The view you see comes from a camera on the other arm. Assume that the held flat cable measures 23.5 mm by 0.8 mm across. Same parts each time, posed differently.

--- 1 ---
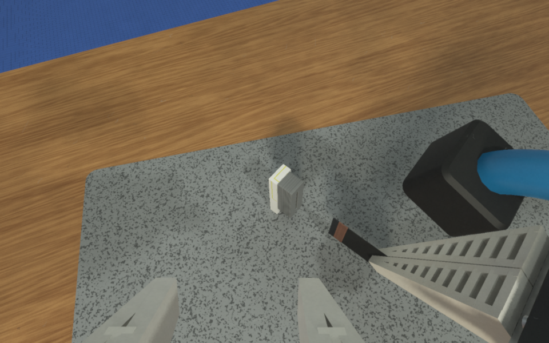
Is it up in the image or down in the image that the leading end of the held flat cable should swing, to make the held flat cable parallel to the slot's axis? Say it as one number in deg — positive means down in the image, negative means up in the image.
0

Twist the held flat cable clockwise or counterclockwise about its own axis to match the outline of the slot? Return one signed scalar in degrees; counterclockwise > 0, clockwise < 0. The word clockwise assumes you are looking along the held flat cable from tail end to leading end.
0

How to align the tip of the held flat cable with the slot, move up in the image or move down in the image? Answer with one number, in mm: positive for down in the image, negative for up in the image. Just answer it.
0.0

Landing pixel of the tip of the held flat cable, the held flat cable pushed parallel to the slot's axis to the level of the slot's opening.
(296, 200)

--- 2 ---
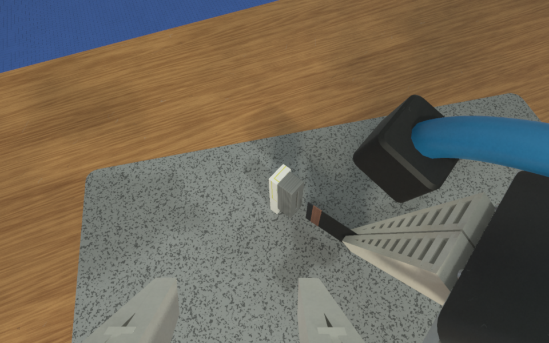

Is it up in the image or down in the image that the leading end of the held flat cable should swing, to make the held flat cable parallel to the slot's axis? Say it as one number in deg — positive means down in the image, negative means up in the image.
-3

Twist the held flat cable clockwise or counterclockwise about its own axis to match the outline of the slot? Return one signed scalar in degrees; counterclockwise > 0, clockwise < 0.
0

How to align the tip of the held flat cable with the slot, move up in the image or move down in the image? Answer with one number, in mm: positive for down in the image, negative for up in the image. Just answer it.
-1.1

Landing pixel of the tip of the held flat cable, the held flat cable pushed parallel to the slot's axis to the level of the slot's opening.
(297, 203)

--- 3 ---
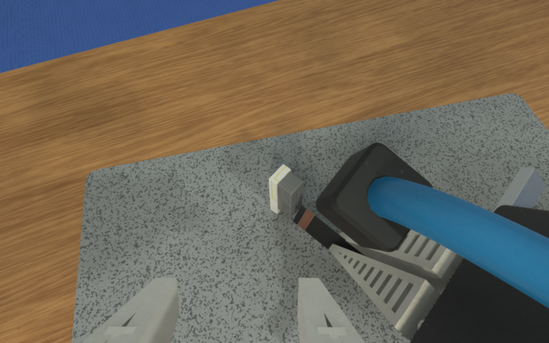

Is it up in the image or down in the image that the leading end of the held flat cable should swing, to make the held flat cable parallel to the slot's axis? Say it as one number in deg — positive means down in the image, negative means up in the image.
2

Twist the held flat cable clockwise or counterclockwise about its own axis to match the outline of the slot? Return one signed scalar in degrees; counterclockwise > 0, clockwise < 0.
8

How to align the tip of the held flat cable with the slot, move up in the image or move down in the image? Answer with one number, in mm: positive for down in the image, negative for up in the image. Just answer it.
-6.3

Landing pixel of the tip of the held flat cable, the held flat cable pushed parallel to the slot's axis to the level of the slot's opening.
(291, 209)

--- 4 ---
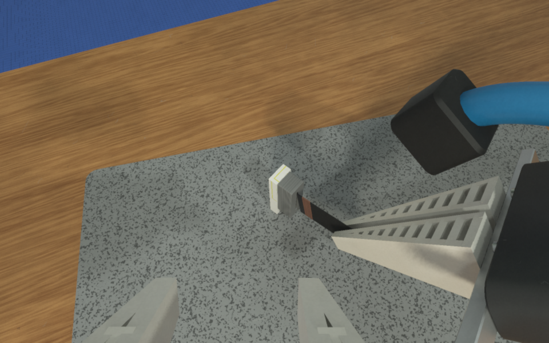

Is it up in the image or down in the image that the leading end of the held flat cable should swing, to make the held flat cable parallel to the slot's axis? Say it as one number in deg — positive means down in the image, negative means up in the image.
-3

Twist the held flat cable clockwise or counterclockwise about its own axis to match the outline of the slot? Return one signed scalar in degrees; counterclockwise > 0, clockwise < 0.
-3

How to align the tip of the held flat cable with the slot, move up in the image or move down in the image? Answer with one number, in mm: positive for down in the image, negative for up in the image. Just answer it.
-0.3

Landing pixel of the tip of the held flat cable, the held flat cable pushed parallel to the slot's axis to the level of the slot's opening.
(296, 201)

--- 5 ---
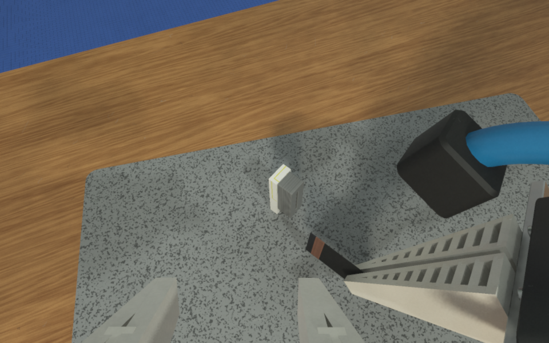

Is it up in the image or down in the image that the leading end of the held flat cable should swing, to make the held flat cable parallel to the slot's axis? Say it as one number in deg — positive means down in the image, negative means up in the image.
0

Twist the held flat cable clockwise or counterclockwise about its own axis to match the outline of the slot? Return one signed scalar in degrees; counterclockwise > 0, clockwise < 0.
5

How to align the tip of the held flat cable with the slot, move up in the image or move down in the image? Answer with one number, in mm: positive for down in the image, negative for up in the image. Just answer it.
-15.9

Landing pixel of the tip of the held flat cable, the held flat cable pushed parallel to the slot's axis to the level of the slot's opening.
(280, 220)

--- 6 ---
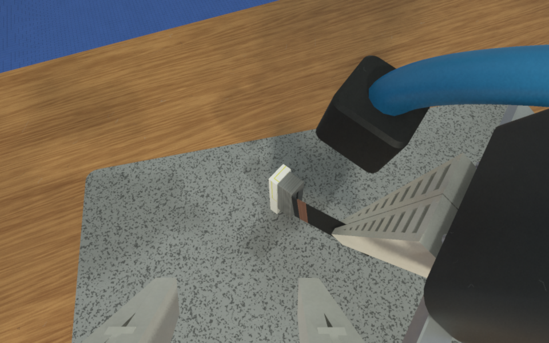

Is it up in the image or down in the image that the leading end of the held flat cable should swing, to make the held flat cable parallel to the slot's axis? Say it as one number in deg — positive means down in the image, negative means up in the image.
-8

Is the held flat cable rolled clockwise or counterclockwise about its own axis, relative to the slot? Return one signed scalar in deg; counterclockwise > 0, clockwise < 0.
0

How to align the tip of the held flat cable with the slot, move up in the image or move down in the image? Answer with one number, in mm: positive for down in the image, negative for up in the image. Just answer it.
-4.1

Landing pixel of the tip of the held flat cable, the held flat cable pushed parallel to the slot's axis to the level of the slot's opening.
(290, 204)

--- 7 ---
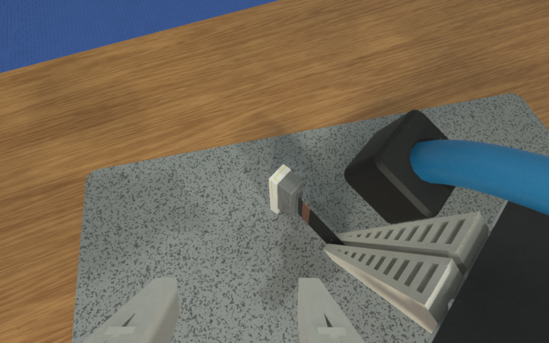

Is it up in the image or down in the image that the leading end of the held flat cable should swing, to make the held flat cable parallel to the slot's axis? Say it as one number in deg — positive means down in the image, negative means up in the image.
10

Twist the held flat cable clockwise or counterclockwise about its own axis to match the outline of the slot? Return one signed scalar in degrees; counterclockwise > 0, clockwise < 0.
-2

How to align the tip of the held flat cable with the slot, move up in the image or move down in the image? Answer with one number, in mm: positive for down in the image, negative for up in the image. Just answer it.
-1.9

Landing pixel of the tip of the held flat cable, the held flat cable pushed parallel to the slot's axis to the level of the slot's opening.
(294, 203)

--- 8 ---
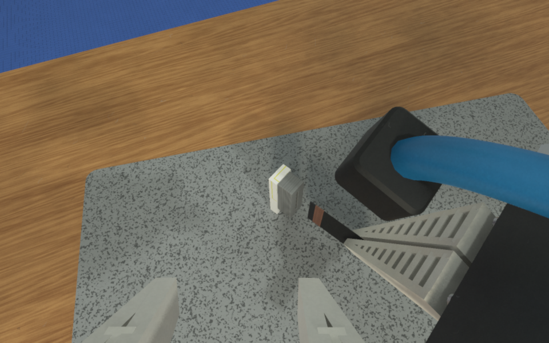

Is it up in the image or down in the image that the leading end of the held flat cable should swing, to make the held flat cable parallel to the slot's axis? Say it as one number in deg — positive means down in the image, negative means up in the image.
0

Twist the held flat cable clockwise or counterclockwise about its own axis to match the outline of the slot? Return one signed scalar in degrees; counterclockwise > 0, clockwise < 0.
0

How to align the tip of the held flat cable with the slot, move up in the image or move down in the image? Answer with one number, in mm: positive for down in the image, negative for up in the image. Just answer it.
-0.1

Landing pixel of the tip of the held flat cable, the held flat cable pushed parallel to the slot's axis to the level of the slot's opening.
(296, 200)
